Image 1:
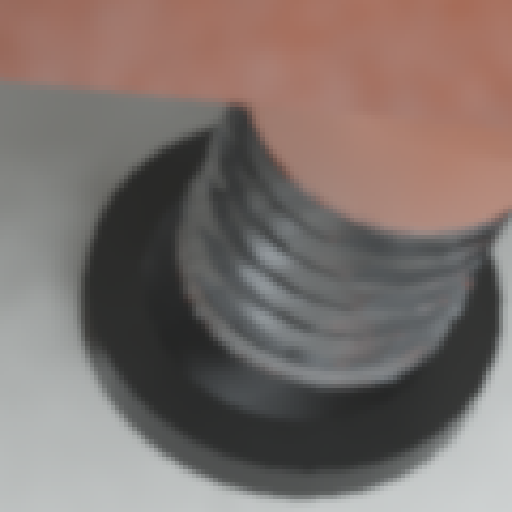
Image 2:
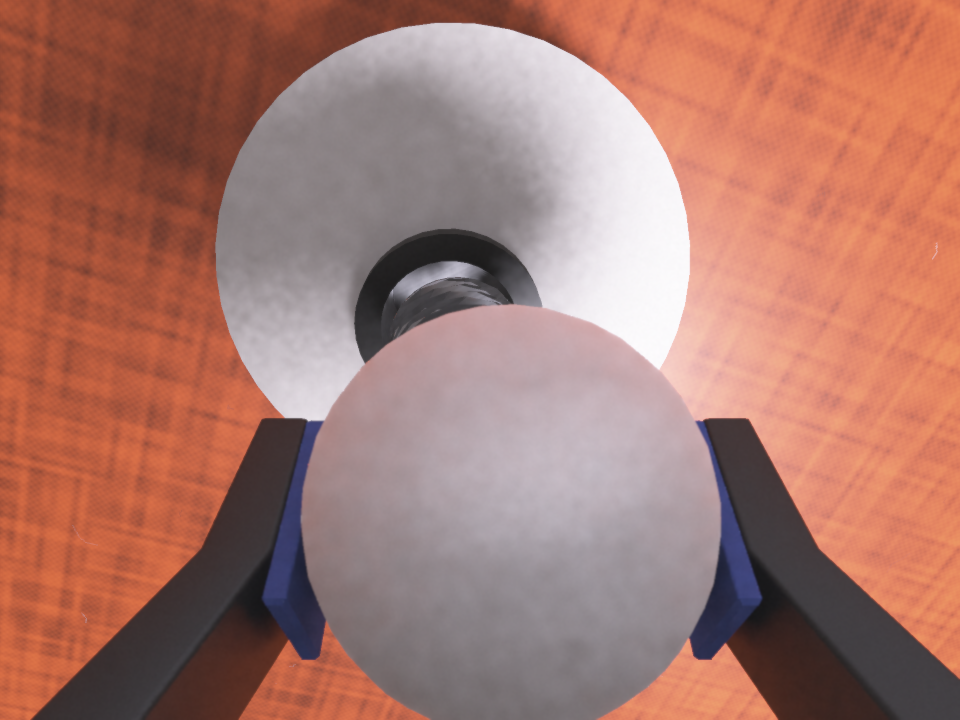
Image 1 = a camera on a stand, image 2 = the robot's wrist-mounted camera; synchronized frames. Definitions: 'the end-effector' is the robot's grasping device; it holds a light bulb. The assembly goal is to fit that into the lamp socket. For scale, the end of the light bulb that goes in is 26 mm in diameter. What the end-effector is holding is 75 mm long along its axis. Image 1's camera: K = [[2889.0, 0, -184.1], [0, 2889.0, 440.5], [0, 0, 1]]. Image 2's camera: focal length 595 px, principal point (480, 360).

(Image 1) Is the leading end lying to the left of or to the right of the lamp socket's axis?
right
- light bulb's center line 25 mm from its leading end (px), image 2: (472, 393)
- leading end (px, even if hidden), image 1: (312, 269)
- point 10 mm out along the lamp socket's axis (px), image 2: (449, 347)
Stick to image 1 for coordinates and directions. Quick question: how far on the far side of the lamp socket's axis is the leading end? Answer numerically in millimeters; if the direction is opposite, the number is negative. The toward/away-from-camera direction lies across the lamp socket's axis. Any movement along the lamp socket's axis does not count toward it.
-0.4
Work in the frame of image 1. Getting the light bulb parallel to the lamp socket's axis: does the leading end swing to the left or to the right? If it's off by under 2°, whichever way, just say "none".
right
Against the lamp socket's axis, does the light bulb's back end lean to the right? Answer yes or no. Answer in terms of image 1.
yes
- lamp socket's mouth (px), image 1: (294, 288)
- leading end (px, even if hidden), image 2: (454, 339)
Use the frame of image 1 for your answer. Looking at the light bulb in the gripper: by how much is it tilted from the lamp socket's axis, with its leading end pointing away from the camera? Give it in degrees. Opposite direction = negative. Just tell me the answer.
-2
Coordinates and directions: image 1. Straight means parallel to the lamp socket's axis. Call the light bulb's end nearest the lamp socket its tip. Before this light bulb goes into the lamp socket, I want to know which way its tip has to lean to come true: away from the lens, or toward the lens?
Away from the lens
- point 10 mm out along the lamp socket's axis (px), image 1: (313, 227)
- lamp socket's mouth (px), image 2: (450, 328)
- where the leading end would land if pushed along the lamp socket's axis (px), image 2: (454, 331)
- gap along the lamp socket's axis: 4.4 mm
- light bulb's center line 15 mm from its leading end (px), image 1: (361, 173)
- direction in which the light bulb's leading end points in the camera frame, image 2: [-0.15, -0.37, 0.92]
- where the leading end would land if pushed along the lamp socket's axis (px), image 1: (304, 295)
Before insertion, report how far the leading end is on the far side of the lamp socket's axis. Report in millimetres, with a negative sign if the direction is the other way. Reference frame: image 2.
+0.6
